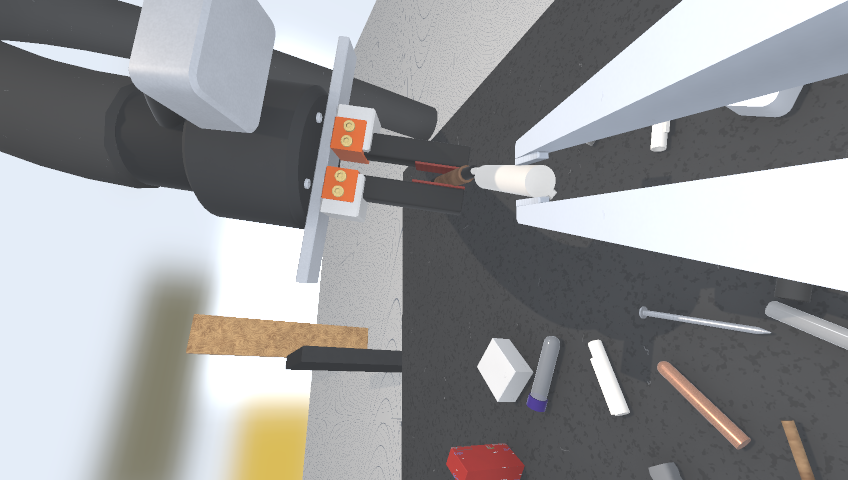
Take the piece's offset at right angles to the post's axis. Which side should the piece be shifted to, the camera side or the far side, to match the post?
The camera side, 0.8 mm.
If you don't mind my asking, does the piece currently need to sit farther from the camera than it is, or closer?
closer
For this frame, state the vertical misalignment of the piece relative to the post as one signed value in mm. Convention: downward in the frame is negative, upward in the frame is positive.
-4.1 mm
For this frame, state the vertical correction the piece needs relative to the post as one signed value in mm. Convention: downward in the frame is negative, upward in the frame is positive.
+4.1 mm
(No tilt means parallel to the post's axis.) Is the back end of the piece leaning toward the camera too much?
Yes
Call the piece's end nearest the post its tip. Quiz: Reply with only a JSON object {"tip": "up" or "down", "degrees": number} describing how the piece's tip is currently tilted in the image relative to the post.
{"tip": "up", "degrees": 7}
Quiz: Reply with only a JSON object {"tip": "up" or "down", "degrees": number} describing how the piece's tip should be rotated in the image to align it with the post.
{"tip": "down", "degrees": 7}
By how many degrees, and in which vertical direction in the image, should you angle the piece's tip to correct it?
7° down
